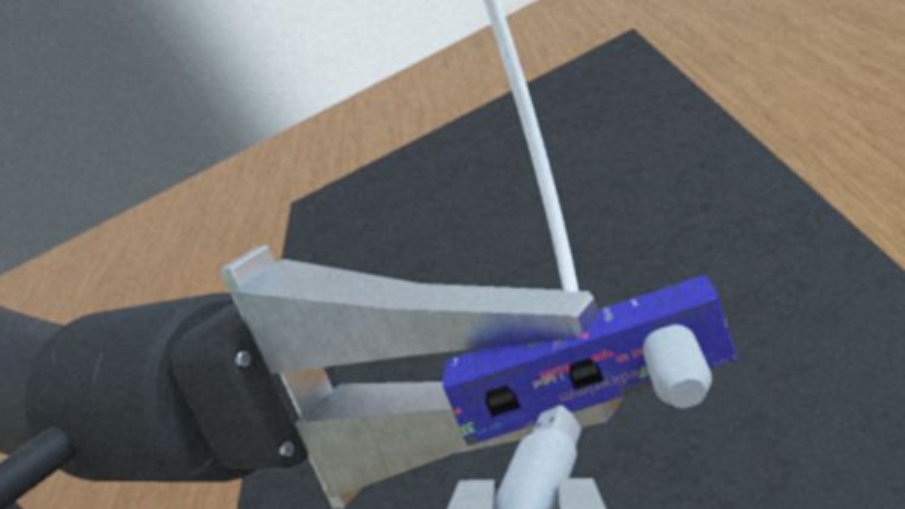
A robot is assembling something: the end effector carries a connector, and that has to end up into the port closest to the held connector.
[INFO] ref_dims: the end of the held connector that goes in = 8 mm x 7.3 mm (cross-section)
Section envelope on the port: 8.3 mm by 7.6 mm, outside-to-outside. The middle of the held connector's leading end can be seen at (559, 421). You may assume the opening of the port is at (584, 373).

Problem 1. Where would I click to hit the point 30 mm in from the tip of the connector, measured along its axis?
(527, 501)
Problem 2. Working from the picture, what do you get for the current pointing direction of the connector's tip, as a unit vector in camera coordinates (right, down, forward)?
[0.23, -0.34, 0.91]
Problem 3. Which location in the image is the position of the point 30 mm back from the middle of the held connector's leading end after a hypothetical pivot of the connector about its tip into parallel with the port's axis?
(564, 493)
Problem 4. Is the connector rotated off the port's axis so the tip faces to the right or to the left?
right
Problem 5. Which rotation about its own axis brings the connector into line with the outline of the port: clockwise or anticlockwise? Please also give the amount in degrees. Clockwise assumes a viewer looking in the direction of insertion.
clockwise, 12.3°
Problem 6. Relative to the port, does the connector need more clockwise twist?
Yes.
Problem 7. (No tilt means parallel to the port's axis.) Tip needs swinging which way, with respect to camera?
Away from the camera.
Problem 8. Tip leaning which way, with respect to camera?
Toward the camera.
